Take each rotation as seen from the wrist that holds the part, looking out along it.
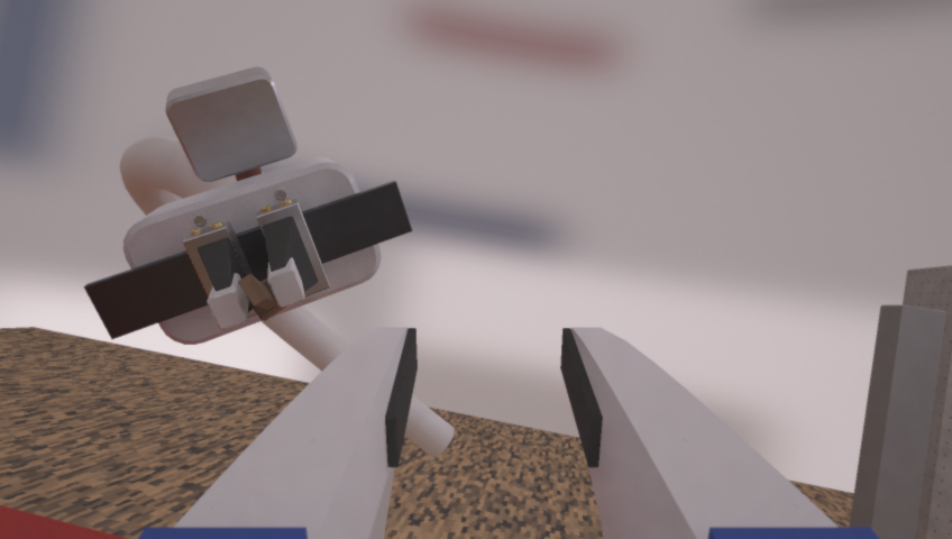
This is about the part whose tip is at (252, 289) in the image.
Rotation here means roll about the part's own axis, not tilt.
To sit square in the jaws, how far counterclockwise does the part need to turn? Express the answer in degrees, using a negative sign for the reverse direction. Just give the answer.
14
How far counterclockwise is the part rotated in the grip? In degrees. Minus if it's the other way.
-14
